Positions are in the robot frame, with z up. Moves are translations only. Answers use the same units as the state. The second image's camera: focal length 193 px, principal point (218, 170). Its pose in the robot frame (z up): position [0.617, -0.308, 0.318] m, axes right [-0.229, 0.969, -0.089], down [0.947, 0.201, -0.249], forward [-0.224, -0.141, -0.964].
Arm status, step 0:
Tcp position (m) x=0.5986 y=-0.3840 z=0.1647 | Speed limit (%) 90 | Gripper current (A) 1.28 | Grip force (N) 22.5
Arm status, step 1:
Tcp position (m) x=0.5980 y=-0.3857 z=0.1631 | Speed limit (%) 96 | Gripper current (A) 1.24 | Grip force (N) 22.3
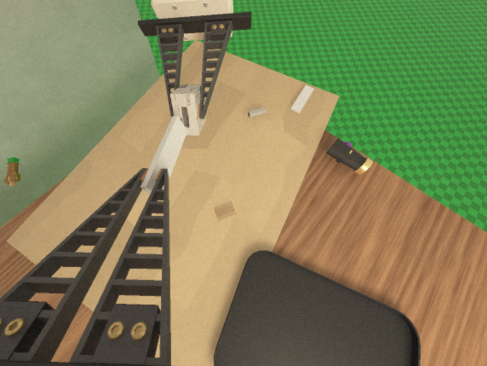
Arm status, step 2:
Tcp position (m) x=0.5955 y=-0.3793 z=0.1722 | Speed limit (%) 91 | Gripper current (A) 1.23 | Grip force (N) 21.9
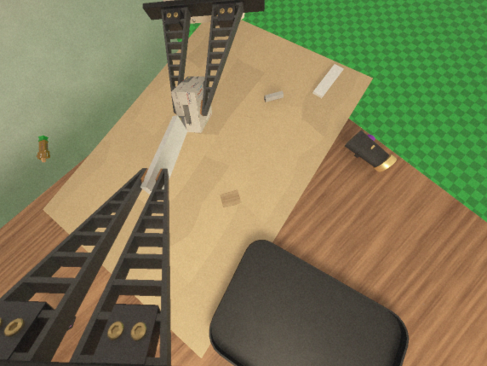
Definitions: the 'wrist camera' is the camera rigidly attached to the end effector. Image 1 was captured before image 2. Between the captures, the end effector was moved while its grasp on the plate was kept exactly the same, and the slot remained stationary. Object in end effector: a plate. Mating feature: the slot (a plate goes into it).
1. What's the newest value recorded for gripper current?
1.23 A
